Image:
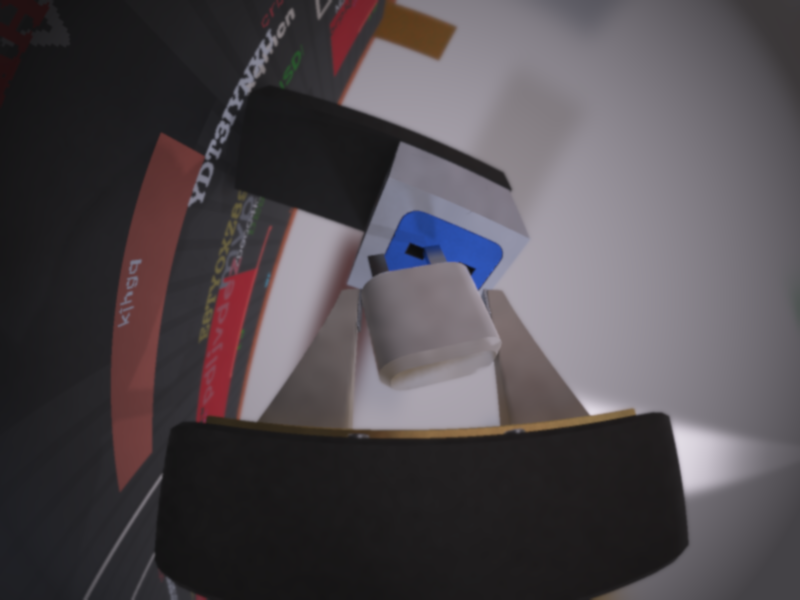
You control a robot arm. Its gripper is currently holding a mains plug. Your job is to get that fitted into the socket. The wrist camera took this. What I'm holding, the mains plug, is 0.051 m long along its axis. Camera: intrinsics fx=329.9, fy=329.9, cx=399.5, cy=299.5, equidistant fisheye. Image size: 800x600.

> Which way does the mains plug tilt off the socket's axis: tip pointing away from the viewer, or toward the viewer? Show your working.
If it were straight, the mains plug would be seen about 36° from end-on
It's seen about 47° from end-on
Its tail end leans 47 - 36 = 11° away from the viewer, so its tip points toward the viewer
Answer: Toward

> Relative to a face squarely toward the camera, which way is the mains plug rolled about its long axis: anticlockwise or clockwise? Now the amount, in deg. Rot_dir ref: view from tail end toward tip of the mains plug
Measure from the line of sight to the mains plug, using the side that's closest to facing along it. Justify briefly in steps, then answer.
Across its tip, its midline runs from (367, 258) to (438, 247)
Square to the camera, that would run from (369, 265) to (438, 240)
So it's rolled about 15° clockwise
Answer: 15° clockwise

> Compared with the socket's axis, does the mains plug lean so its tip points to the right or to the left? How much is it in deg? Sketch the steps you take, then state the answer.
Tip at (403, 252)
50 mm back along its center line: (443, 369)
If it were straight, that would be at (388, 358)
The difference has a component of 55.8 px to the right
At about 3.48 px/mm, that's 55.8 / 3.48 = 16.0 mm
Its tail end leans asin(16.0 / 50) = 19° that way, so its tip points to the left
Answer: 19° left

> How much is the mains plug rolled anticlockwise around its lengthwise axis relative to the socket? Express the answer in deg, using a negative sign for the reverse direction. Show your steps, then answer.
Across its tip, its midline runs from (367, 258) to (438, 247)
Matched to the socket, that would run from (369, 248) to (434, 256)
So it's rolled about 21° anticlockwise
Answer: 21

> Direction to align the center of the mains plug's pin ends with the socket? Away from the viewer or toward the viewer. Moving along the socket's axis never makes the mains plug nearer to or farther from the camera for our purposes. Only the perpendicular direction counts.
Away

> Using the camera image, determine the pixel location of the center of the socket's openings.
(440, 261)

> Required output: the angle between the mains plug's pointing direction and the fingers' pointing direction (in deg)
14

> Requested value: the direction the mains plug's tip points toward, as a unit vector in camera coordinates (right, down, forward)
[-0.24, -0.78, 0.58]

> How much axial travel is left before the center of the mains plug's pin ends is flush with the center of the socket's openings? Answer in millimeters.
6.3 mm

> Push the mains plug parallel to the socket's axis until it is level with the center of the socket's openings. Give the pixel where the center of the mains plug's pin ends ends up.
(404, 243)
